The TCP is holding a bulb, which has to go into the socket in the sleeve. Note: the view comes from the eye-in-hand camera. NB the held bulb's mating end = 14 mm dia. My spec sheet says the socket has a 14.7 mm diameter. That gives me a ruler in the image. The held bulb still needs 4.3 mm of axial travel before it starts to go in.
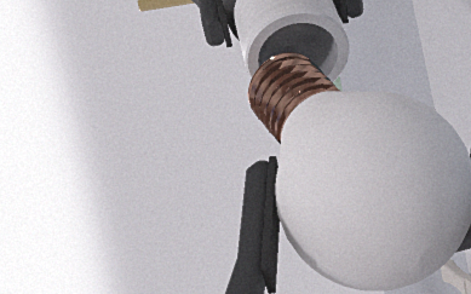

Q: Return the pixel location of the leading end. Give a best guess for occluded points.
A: [281, 85]

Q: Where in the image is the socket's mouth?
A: [298, 57]

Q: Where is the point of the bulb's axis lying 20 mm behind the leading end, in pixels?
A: [337, 148]

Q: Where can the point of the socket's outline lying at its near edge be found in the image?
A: [288, 24]

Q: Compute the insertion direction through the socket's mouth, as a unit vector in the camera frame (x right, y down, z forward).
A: [-0.23, -0.73, 0.64]

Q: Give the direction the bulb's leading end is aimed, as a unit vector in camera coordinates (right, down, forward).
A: [-0.50, -0.61, 0.62]

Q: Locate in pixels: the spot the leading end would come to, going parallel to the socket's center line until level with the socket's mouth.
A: [277, 70]

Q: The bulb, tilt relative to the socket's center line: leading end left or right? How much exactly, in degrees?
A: Left, 16.8°

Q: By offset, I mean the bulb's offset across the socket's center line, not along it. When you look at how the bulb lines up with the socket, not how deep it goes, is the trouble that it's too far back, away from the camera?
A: Yes

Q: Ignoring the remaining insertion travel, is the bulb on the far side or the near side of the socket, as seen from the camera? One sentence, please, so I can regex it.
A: It is on the far side.

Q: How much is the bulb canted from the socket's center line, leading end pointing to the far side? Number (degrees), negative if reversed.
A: +0.4

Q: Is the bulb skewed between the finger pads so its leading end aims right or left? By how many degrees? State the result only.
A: Left, 29.7°

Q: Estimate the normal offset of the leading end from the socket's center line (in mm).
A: 4.5 mm
